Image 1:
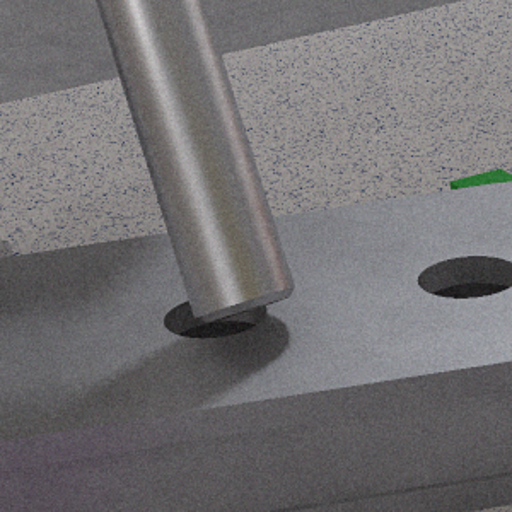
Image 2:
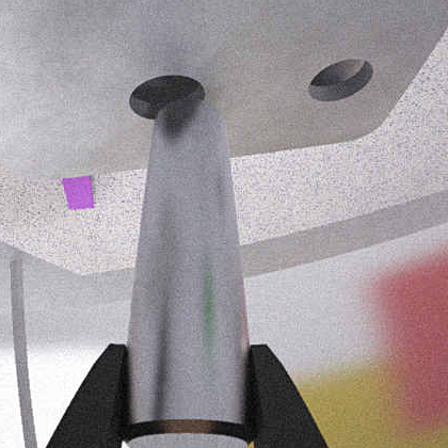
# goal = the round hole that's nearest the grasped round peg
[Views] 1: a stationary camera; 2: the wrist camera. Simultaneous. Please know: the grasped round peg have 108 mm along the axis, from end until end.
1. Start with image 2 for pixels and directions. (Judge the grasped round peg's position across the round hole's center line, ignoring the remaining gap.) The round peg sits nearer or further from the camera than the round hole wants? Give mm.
Further, 12.1 mm.
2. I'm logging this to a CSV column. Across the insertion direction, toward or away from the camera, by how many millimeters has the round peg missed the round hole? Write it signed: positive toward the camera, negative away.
-12.1
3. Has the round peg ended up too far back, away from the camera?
Yes
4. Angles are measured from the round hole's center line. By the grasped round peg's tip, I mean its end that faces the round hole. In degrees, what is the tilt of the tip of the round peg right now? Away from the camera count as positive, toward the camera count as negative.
+26.6°
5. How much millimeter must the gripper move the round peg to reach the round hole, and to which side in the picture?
6.1 mm to the left
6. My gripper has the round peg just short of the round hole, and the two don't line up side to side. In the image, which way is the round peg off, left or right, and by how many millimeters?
Right, 6.1 mm
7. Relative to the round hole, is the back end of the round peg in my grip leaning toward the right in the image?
No
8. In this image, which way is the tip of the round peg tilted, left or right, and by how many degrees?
Right, 6.4 degrees
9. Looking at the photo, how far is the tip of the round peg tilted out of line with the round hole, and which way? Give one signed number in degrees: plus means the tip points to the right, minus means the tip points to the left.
6.4°
